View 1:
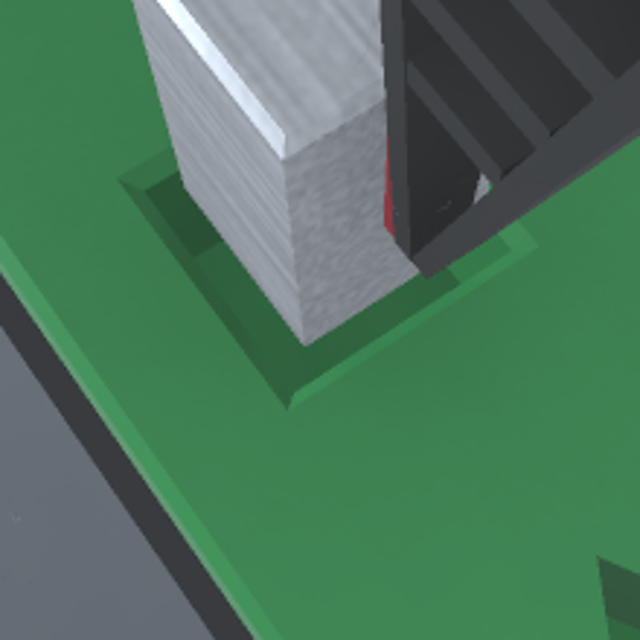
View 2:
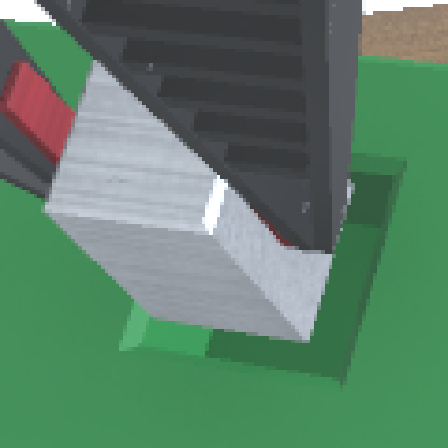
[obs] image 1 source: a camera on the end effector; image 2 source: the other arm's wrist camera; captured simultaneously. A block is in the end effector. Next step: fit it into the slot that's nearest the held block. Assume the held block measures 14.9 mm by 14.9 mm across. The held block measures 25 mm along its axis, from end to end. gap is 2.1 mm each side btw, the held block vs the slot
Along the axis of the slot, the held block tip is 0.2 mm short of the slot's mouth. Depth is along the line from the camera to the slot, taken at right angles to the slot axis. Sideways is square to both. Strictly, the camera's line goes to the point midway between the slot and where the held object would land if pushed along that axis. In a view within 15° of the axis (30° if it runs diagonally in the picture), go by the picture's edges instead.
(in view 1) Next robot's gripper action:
It's lined up and straight, so slide it straight in.
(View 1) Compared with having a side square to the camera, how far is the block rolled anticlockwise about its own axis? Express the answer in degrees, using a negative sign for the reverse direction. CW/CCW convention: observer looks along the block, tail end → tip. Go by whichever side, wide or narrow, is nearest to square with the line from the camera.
32.5
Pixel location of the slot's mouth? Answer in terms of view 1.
[327, 212]
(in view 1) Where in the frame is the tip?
[332, 216]
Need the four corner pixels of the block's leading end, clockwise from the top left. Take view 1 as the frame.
[199, 194], [354, 102], [464, 237], [308, 338]
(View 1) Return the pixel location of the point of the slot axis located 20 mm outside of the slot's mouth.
[317, 29]
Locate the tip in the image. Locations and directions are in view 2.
[256, 255]
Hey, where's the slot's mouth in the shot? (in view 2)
[262, 256]
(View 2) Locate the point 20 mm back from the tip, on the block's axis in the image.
[172, 158]
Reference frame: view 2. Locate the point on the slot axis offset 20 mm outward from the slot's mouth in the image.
[178, 159]
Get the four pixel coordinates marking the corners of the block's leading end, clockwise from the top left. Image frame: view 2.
[208, 176], [346, 194], [305, 337], [166, 314]
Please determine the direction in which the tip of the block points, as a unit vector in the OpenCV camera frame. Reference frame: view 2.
[0.33, 0.37, 0.87]
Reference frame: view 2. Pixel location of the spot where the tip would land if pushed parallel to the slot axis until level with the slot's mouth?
[256, 255]
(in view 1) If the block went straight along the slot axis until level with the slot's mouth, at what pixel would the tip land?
[332, 217]
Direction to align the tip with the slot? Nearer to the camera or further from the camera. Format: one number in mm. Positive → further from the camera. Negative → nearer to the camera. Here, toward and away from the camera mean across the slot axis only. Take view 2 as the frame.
-0.4
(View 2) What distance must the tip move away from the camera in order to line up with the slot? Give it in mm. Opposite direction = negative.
-0.4
